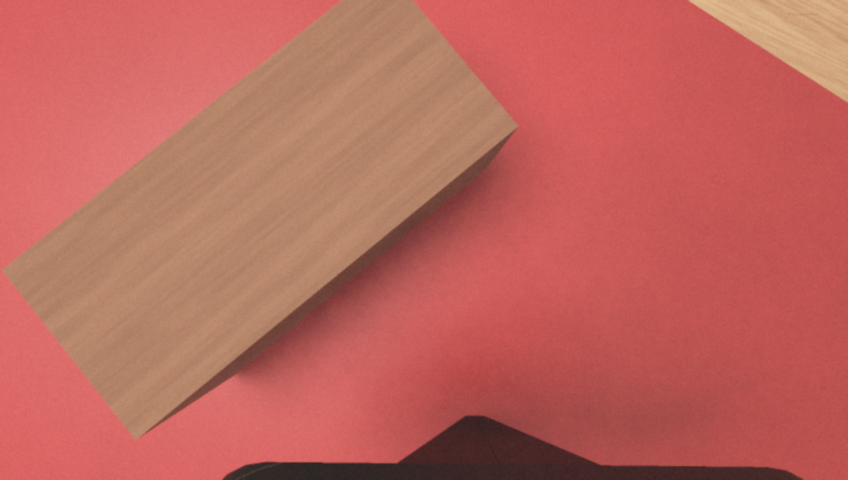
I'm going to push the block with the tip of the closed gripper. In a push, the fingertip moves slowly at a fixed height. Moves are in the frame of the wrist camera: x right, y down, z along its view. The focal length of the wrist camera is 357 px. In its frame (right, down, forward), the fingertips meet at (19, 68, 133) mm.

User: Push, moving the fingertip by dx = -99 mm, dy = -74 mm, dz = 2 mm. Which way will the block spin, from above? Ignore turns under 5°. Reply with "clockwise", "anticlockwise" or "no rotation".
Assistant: clockwise

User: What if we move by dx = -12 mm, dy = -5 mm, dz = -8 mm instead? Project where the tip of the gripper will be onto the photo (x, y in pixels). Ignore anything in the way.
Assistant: (442, 417)

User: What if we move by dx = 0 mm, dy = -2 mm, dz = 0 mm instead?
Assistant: (474, 415)
